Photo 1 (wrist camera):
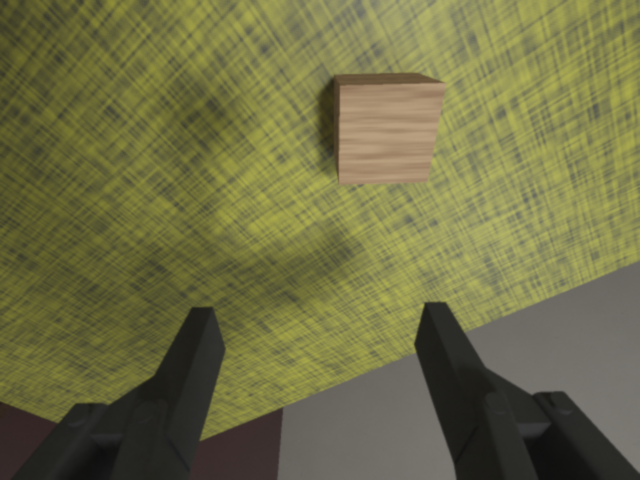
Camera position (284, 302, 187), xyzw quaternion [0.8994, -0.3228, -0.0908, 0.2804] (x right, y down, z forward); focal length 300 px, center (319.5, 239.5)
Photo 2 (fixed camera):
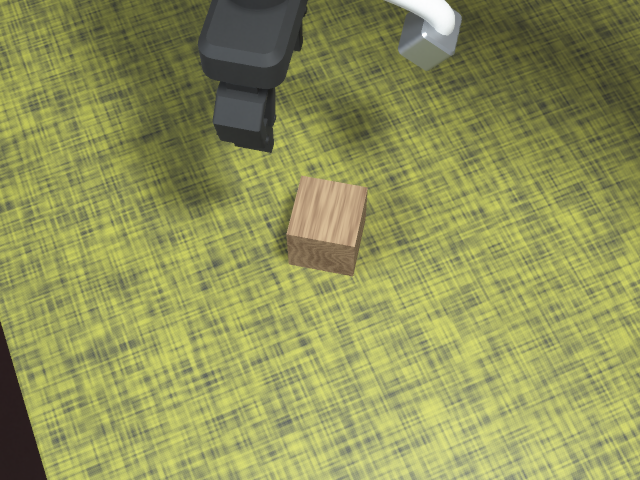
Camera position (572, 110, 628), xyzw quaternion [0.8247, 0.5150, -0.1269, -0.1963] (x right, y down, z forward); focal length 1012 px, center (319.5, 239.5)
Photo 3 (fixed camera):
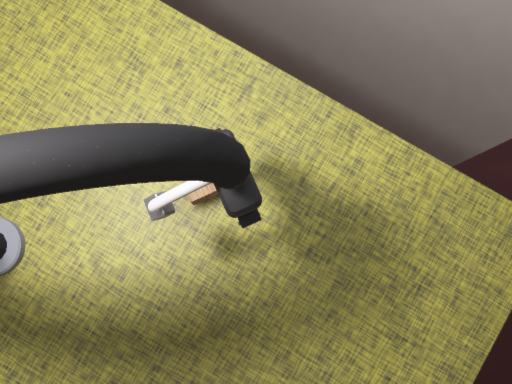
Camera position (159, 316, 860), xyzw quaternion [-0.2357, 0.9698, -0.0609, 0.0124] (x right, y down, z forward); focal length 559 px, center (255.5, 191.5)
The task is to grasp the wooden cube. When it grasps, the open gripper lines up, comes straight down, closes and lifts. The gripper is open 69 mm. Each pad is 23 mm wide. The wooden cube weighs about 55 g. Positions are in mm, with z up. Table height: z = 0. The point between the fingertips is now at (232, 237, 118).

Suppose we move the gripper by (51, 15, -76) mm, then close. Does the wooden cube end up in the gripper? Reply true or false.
true

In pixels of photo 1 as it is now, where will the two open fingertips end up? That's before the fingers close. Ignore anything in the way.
(306, 138) and (451, 136)

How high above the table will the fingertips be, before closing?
42 mm

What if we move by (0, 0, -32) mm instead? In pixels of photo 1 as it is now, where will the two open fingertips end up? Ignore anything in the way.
(239, 269) and (397, 266)

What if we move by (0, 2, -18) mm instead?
(228, 291) and (403, 287)

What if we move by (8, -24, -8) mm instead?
(287, 334) and (461, 330)

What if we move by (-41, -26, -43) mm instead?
(228, 321) and (353, 318)
